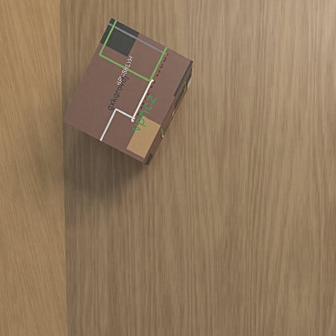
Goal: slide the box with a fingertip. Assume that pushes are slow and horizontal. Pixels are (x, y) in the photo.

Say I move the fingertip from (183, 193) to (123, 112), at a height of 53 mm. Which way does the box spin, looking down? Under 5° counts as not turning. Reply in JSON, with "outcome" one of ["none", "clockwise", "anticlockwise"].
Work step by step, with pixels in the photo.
In the photo, it goes mostly up.
The center of mass is at (132, 100). Projected to the push's height, it's at (128, 94).
The push's line passes left of the center of mass.
Pushing up, left of the center of mass, turns it clockwise.
Answer: {"outcome": "clockwise"}
